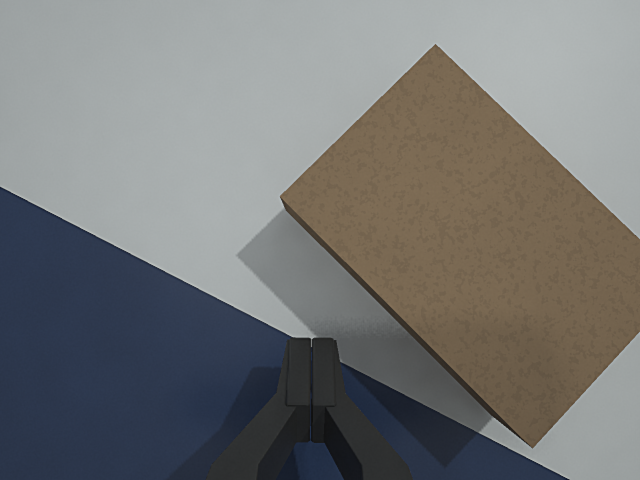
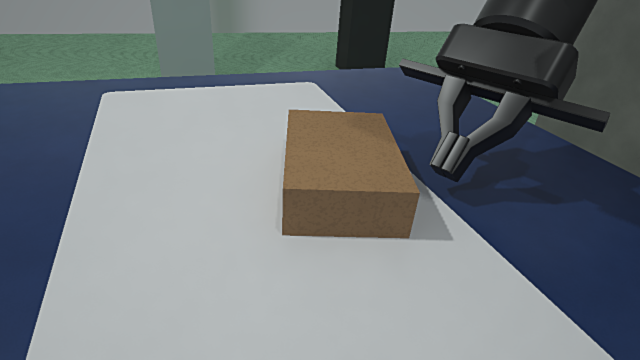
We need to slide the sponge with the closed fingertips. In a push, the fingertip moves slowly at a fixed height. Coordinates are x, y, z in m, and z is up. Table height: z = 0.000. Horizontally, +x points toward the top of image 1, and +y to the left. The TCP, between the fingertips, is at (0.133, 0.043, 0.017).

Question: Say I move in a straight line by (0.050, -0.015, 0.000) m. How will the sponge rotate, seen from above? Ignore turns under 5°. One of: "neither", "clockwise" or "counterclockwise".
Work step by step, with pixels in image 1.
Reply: The push goes from (311, 357) to (354, 205).
In image 1, it goes mostly up.
The center of mass is at (465, 242).
The push's line passes left of the center of mass.
Pushing up, left of the center of mass, turns it clockwise.
Answer: clockwise

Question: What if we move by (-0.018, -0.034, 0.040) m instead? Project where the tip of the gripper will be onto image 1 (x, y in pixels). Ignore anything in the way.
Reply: (456, 469)

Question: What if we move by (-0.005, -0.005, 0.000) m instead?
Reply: (327, 371)

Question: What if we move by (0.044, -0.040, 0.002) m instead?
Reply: (432, 222)
